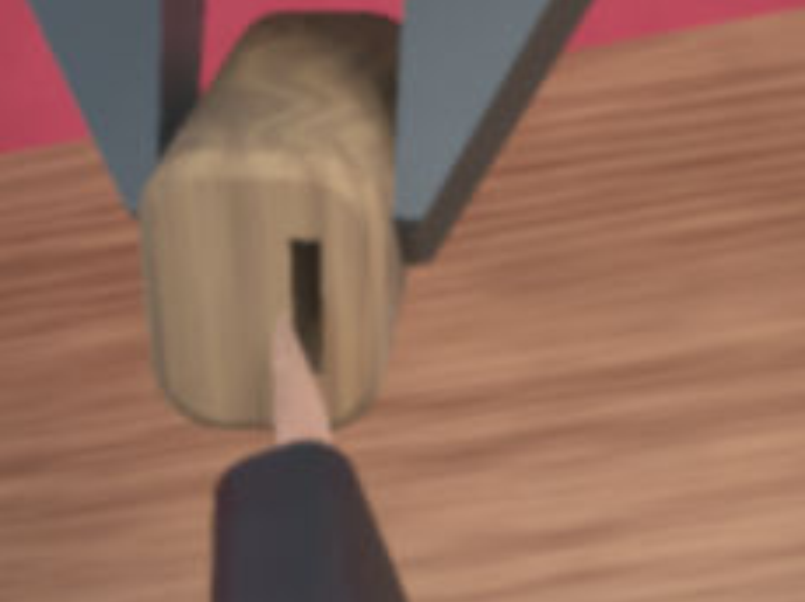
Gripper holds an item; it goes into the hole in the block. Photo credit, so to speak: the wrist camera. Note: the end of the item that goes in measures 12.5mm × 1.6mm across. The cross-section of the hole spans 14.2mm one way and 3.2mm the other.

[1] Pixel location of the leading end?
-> (301, 360)
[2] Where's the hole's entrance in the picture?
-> (307, 308)
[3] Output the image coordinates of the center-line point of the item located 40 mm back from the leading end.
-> (314, 565)
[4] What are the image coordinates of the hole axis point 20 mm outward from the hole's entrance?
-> (278, 394)
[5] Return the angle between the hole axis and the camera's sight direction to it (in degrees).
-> 24°
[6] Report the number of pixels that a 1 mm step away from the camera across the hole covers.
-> 9.4
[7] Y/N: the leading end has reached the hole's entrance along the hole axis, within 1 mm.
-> yes
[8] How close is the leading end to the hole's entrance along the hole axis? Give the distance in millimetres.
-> 0.6 mm
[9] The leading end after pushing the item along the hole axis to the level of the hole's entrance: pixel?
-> (302, 357)
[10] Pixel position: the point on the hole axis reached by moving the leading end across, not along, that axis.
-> (306, 310)
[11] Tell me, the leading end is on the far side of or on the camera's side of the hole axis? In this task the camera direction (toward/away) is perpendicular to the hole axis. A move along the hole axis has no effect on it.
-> far side
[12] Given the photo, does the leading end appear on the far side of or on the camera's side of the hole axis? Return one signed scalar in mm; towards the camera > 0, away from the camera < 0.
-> -5.2
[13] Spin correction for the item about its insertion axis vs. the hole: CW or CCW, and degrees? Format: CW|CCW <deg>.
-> CW 19
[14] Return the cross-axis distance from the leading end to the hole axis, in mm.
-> 5.4 mm
